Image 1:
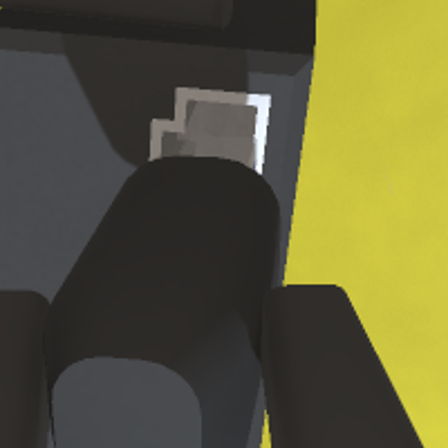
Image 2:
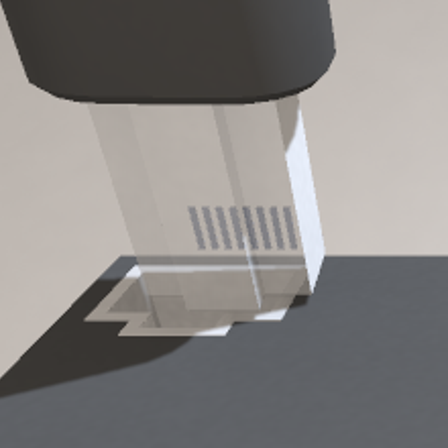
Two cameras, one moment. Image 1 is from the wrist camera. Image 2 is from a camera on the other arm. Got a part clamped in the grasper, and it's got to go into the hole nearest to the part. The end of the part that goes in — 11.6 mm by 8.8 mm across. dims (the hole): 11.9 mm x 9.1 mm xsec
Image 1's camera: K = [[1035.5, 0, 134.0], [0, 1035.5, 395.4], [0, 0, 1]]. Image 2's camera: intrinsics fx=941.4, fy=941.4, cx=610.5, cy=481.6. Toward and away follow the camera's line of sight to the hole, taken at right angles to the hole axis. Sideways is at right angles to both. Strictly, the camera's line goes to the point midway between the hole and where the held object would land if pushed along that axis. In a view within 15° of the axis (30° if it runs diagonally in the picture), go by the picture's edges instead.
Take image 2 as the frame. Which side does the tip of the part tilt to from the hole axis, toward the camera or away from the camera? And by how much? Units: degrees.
Away, 4°

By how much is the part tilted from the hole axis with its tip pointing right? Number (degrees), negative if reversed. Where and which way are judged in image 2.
-1

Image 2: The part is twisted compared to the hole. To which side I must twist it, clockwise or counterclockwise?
Clockwise

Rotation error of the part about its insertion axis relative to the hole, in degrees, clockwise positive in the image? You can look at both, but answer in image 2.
-5
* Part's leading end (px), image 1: (222, 192)
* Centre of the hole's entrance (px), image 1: (216, 162)
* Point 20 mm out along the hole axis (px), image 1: (195, 236)
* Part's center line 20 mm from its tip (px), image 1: (189, 278)
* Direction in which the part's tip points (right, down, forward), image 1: [0.21, -0.53, 0.82]
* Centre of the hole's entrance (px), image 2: (204, 292)
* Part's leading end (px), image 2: (240, 275)
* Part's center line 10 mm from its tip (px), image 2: (209, 144)
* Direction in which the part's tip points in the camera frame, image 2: [-0.04, 0.76, 0.65]
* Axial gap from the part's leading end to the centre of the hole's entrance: 1 mm
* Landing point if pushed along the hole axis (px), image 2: (243, 286)
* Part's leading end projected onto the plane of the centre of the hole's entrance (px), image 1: (223, 189)

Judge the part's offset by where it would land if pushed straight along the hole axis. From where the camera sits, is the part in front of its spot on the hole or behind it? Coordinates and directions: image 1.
behind

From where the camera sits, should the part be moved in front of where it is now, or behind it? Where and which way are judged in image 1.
in front
